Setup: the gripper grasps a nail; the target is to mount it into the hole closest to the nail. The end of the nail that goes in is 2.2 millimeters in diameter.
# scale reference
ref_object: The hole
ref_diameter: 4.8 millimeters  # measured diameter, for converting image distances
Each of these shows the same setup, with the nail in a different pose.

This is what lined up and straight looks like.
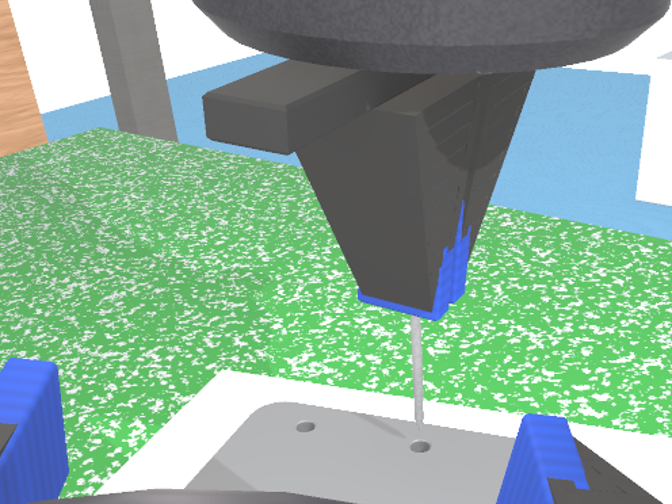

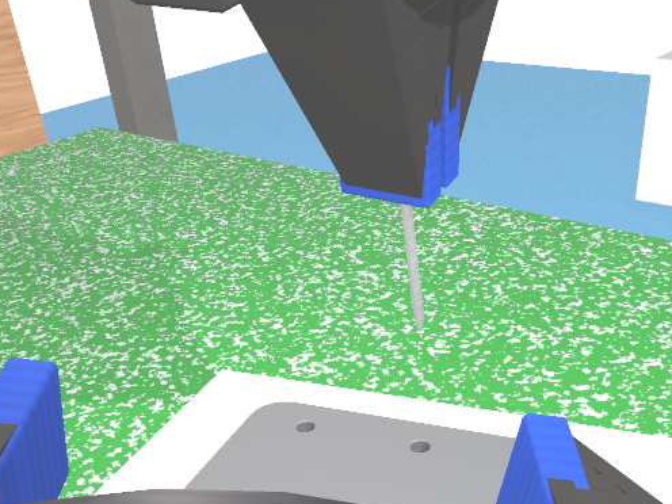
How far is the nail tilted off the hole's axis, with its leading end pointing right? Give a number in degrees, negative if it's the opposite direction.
4.0

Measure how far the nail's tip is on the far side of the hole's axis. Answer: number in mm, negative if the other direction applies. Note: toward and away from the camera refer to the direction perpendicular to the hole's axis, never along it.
1.4
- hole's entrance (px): x=420, y=445
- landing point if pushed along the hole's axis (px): x=424, y=442

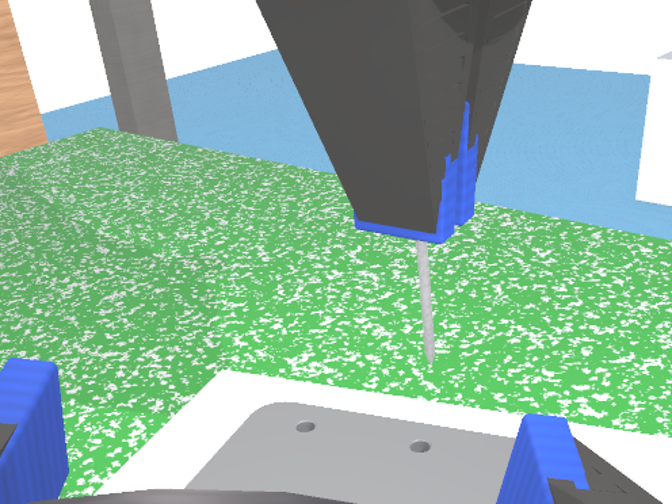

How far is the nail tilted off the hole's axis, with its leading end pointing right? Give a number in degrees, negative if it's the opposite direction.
2.5

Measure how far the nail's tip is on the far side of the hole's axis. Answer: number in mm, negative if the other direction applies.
-2.2
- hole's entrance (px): x=420, y=445
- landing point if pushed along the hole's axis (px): x=433, y=450

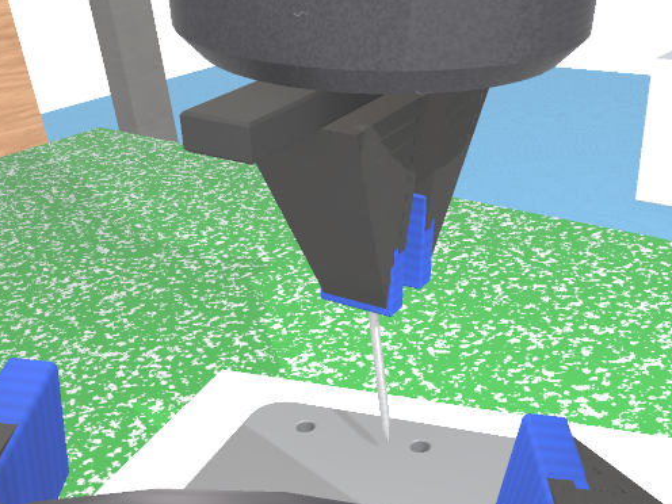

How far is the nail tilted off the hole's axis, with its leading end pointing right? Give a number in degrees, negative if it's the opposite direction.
3.6

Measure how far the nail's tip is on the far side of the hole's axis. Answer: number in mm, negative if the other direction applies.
-1.8
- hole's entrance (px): x=420, y=445
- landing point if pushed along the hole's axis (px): x=388, y=451

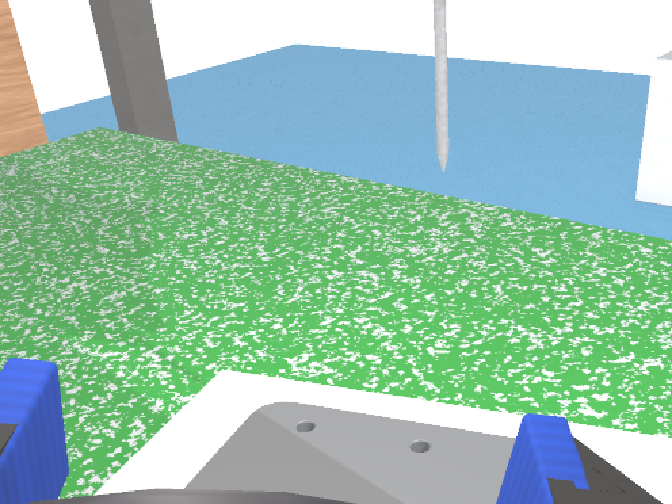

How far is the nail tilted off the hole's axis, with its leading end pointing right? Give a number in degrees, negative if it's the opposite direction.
0.5

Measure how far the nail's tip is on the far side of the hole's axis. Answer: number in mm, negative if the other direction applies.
-3.5
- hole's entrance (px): x=420, y=445
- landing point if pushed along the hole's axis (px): x=446, y=454

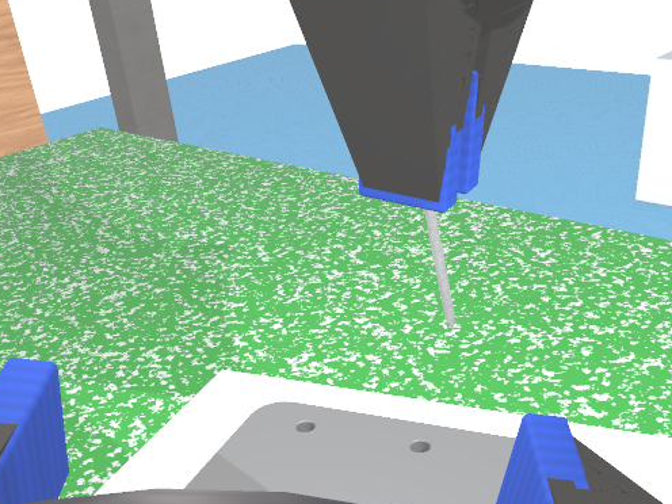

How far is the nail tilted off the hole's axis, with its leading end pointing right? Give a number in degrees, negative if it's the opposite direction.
8.8

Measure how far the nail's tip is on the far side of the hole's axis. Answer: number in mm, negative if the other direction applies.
6.5
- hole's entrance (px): x=420, y=445
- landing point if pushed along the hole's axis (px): x=453, y=429

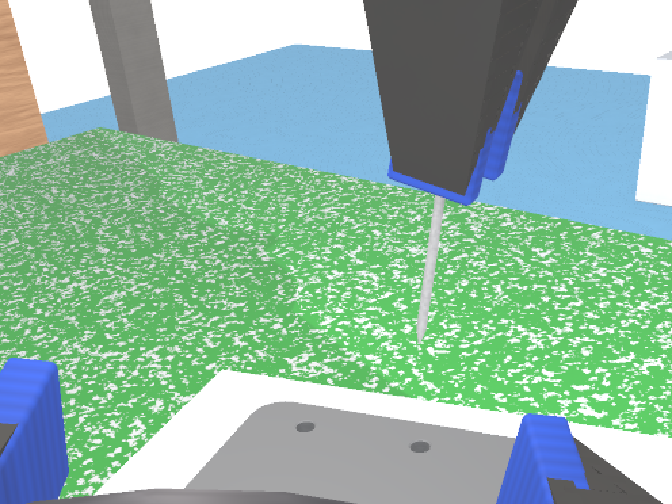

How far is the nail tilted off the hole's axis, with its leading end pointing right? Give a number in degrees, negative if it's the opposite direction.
-10.2

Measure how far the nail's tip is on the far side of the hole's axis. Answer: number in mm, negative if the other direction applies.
-1.1
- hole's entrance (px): x=420, y=445
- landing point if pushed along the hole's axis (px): x=422, y=448

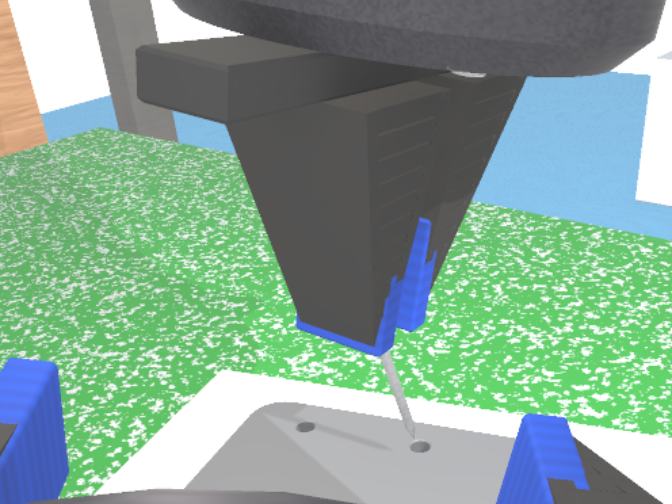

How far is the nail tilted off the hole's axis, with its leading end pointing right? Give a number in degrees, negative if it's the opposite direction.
12.4

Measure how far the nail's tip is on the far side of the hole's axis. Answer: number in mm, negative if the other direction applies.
-6.5
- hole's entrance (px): x=420, y=445
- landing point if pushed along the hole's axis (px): x=415, y=462
